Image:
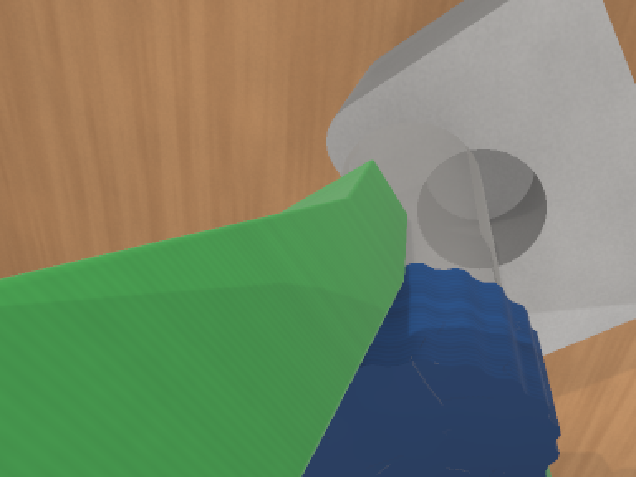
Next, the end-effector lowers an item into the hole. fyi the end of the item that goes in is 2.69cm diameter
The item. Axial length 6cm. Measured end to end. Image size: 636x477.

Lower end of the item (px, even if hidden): [411, 186]
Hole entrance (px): [481, 212]
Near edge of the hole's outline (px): [488, 149]
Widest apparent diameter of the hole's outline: 129 px
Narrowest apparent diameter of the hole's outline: 119 px
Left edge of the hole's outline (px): [417, 208]
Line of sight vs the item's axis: 31°
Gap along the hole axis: 12 mm
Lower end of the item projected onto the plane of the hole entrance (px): [415, 165]

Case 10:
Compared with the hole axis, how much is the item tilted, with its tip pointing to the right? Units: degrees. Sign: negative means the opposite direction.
-6

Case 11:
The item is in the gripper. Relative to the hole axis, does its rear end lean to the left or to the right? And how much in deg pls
Right, 6°

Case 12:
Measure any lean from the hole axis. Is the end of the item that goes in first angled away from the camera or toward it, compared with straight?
toward

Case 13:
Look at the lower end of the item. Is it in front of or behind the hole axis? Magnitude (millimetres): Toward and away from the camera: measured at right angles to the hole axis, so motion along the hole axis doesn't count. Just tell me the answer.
In front, 10 mm

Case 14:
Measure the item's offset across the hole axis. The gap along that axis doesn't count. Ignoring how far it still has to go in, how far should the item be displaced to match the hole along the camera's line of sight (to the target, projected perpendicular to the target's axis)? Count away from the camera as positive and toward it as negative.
+10 mm
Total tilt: 11°
